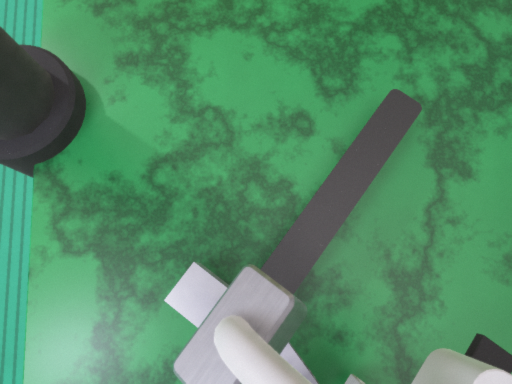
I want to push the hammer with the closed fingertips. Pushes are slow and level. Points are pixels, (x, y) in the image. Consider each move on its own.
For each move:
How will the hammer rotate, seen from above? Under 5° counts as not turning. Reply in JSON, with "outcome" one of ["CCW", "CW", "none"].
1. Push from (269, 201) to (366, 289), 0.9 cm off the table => {"outcome": "CW"}
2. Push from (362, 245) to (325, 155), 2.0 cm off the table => {"outcome": "CCW"}
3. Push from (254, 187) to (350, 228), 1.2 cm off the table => {"outcome": "CW"}
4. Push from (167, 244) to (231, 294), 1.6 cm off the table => {"outcome": "none"}
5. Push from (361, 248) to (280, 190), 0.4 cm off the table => {"outcome": "CCW"}
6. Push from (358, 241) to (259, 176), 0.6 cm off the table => {"outcome": "CCW"}
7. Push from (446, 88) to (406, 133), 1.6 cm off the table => {"outcome": "none"}
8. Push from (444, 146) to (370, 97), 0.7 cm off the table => {"outcome": "CCW"}
